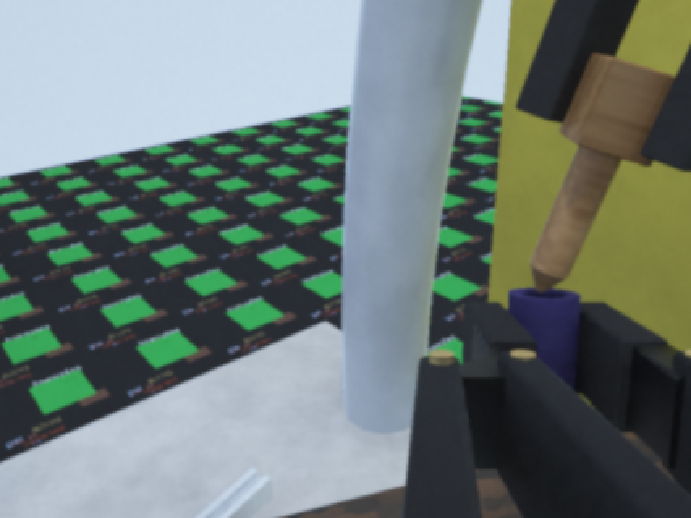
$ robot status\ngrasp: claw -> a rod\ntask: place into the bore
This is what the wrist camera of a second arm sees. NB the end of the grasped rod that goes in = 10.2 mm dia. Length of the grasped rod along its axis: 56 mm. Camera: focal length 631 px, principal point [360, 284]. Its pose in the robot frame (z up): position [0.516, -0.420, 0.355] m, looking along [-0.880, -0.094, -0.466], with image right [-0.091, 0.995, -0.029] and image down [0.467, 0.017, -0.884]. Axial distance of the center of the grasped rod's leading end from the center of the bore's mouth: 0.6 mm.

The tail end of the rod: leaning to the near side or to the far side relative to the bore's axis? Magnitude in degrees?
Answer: near side, 9°

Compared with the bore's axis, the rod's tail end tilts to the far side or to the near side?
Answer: near side

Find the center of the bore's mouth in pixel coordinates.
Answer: [543, 293]

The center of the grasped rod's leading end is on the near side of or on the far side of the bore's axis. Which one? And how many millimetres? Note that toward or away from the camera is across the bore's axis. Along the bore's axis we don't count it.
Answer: Unclear from this view: probably between 5.0 mm to the near side and 5.0 mm to the far side. A closer look or another angle would help.

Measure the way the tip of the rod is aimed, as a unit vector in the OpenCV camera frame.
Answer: [-0.28, 0.88, 0.39]

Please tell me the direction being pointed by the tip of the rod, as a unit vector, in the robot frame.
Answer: [0.09, -0.30, -0.95]

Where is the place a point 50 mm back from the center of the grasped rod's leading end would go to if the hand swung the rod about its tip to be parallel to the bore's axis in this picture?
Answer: [550, 85]

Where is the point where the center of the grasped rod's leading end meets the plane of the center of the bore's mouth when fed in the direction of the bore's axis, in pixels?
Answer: [539, 292]

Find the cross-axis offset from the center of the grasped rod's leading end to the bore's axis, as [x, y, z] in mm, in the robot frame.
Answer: [1.5, 0.8, 0.5]

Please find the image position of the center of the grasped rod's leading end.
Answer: [539, 290]

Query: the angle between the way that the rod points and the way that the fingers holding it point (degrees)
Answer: 0°

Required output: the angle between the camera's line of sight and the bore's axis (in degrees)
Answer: 80°

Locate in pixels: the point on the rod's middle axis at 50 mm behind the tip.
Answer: [626, 93]

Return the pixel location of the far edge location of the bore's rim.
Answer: [544, 290]

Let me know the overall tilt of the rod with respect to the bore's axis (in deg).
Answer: 21°
